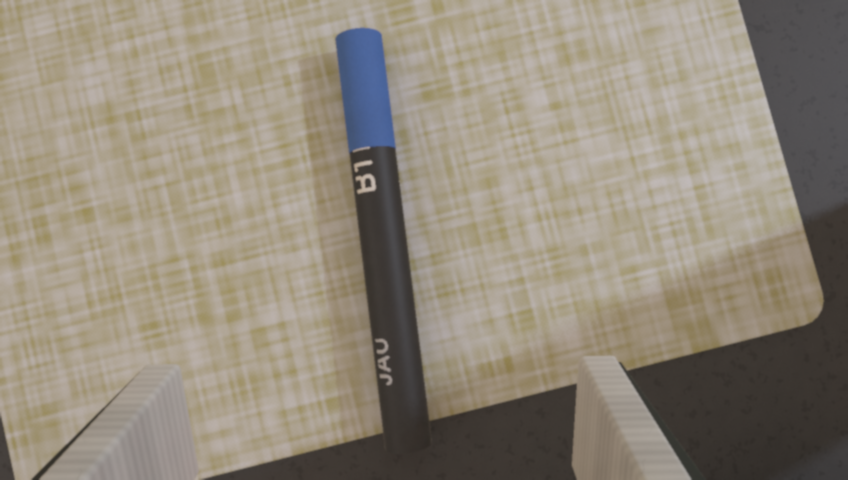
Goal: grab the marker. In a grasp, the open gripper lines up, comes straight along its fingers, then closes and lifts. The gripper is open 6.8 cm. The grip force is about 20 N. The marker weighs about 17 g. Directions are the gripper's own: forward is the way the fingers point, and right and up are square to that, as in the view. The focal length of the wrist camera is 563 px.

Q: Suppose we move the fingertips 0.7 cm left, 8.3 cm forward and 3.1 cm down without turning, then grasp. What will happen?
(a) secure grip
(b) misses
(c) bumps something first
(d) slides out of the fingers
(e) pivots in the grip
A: a

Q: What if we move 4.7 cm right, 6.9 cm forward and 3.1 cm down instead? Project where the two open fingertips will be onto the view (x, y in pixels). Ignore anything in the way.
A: [447, 366] and [667, 362]

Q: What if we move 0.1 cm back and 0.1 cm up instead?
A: [187, 416] and [576, 409]

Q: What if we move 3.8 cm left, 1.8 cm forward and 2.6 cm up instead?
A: [15, 256] and [363, 248]

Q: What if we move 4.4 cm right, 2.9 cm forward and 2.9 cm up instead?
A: [432, 213] and [758, 205]
